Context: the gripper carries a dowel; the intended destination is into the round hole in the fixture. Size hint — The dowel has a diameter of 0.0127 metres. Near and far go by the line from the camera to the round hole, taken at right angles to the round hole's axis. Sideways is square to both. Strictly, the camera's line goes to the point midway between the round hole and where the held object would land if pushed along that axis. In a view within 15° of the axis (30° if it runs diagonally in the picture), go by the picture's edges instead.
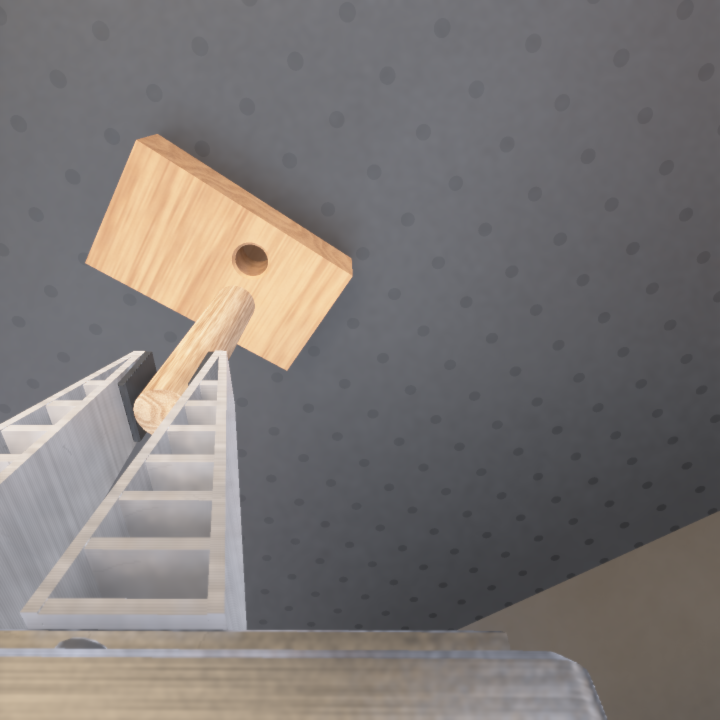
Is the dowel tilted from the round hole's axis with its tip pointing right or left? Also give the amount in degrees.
3° right

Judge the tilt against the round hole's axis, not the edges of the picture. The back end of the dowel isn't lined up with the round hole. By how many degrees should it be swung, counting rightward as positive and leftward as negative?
+3°

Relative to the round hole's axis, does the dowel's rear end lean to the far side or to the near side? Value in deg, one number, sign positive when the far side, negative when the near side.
0
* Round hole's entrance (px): [251, 261]
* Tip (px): [235, 304]
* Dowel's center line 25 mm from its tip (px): [214, 337]
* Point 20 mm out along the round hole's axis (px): [242, 279]
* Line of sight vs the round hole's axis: 21°
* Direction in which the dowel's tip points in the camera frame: [0.01, -0.47, 0.88]
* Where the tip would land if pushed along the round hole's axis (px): [254, 263]
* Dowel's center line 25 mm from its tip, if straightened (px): [218, 339]
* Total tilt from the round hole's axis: 3°
